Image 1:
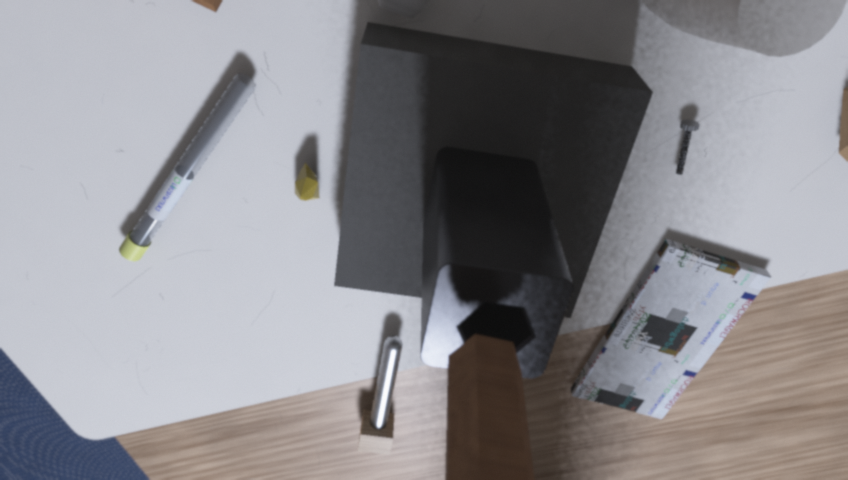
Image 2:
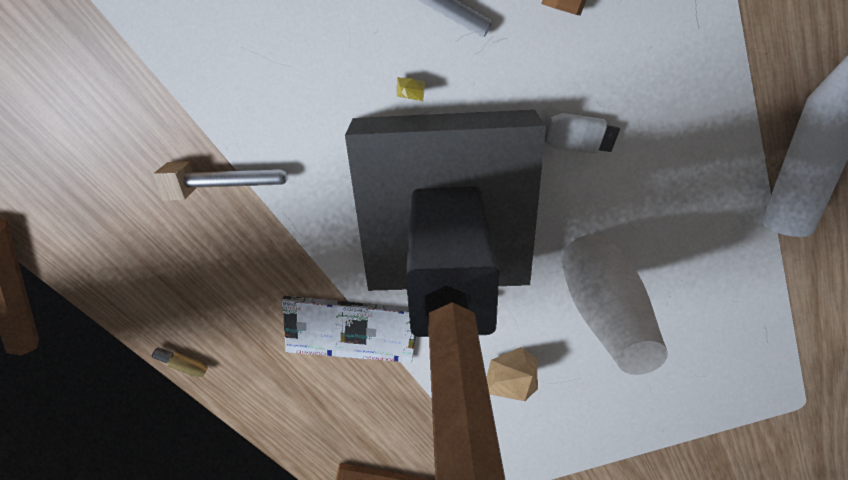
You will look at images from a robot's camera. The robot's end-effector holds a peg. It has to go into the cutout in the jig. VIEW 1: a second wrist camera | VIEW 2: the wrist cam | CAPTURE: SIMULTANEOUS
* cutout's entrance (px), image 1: [496, 331]
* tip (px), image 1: [484, 363]
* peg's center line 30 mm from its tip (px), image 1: [489, 450]
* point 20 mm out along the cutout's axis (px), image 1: [502, 381]
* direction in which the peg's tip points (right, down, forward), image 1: [0.05, -0.51, 0.86]
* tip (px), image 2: [451, 322]
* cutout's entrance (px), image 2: [447, 306]
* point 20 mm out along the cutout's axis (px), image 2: [448, 340]
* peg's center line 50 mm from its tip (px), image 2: [463, 433]
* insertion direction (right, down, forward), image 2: [0.01, -0.54, 0.84]
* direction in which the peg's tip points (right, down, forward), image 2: [-0.02, -0.50, 0.87]
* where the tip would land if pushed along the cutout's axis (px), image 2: [449, 298]
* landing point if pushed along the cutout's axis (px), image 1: [481, 326]

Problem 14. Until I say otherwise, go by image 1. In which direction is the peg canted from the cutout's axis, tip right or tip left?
right

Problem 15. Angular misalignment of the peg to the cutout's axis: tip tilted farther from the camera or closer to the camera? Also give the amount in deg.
farther, 3 degrees

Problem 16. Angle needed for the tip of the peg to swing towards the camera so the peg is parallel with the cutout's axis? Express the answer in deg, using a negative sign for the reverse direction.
3

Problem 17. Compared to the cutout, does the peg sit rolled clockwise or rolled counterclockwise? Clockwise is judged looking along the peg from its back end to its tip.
clockwise

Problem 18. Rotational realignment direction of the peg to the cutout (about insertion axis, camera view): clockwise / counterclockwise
counterclockwise

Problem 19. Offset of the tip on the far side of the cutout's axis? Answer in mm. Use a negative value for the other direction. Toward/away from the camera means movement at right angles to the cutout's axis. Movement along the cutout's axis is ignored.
-3

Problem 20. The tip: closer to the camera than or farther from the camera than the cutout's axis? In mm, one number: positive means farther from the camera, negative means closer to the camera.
-3

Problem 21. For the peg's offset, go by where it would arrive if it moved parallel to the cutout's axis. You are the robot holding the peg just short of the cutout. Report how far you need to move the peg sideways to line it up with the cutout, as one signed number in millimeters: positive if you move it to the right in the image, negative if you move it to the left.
+4 mm

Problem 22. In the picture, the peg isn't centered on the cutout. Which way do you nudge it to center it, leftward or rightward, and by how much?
Rightward, 4 mm
